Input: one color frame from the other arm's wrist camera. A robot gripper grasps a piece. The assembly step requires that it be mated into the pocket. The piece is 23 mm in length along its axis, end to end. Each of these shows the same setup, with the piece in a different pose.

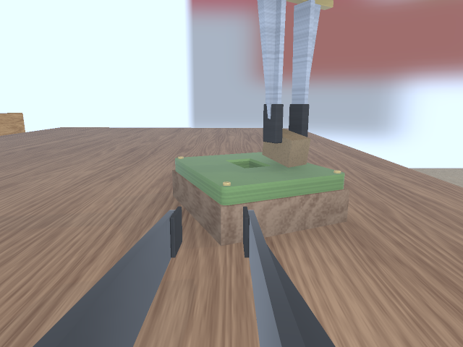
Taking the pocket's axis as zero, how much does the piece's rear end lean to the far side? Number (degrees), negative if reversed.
-9
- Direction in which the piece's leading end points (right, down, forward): [-0.07, 0.93, 0.37]
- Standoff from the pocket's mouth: 6 mm

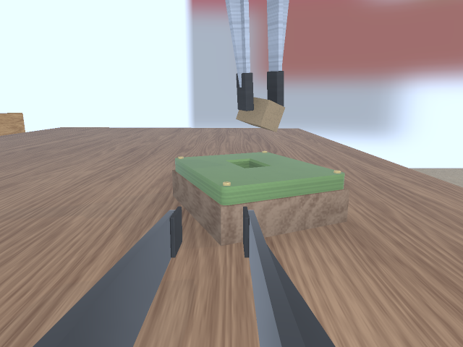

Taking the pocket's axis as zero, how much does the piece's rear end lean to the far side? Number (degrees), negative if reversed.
6
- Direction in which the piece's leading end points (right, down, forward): [-0.32, 0.94, 0.12]
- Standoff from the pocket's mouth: 34 mm

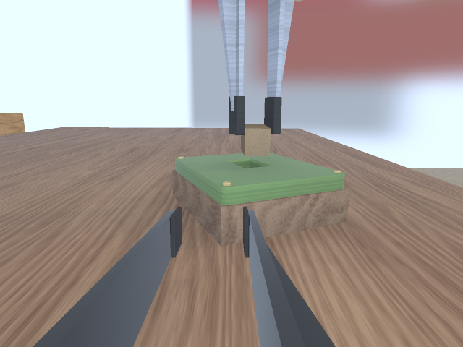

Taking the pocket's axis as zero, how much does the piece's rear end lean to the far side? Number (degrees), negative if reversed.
-2
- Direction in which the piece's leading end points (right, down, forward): [-0.02, 0.97, 0.25]
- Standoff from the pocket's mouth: 12 mm
